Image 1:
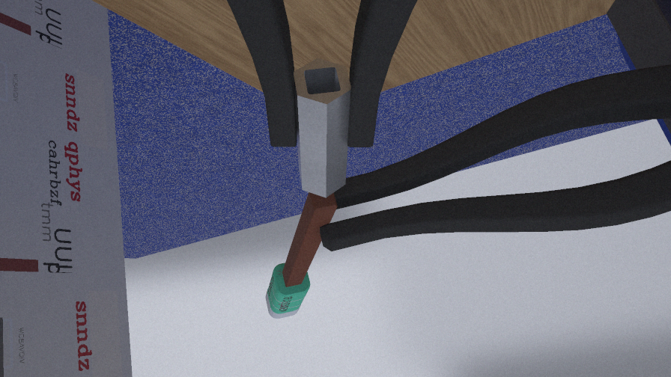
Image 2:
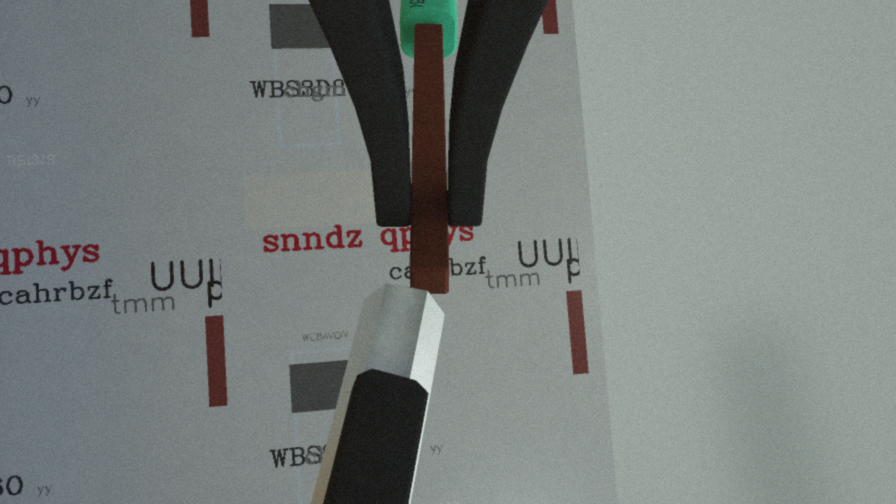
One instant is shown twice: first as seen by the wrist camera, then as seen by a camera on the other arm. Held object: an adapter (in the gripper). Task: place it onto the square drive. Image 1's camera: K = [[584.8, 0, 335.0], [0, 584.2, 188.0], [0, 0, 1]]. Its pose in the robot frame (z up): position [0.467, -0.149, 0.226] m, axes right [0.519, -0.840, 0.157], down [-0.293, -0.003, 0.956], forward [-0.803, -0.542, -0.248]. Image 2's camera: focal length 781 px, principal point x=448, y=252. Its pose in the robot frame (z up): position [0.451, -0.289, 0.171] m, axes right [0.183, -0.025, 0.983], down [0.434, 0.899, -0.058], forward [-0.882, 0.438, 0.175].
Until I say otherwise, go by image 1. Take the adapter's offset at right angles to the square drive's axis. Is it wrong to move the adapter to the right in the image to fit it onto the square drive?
No
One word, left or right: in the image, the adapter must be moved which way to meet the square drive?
right
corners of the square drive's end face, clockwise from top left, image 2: x=412, y=272, x=446, y=272, x=445, y=294, x=413, y=294
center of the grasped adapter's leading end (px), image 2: x=404, y=305
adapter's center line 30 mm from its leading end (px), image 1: x=322, y=100
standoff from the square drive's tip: 4.4 mm
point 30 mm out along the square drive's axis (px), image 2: x=430, y=450
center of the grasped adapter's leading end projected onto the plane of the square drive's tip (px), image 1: x=319, y=184
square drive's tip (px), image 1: x=323, y=197
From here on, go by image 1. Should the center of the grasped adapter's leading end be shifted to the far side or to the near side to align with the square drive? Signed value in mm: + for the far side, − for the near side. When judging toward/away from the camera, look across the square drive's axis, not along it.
-3.2
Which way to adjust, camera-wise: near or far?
Near.
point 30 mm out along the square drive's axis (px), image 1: x=345, y=142
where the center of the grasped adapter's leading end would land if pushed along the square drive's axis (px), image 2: x=405, y=284
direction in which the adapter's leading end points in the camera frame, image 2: [0.15, -0.78, 0.60]
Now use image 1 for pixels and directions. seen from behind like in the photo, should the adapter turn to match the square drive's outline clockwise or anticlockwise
anticlockwise
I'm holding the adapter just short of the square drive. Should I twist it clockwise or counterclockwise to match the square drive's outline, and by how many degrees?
Counterclockwise, 6 degrees.
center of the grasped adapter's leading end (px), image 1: x=322, y=177
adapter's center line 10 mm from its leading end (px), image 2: x=392, y=360
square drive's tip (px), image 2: x=429, y=283
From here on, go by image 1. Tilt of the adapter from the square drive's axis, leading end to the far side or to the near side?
near side
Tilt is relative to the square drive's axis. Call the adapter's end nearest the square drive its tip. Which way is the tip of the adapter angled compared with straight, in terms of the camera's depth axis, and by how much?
Toward the camera, 4°
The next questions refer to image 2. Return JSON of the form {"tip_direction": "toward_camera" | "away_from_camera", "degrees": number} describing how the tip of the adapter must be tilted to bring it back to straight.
{"tip_direction": "away_from_camera", "degrees": 7}
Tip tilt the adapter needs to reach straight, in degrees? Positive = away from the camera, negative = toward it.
+7°
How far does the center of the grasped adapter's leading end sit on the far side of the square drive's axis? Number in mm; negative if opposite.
+0.2
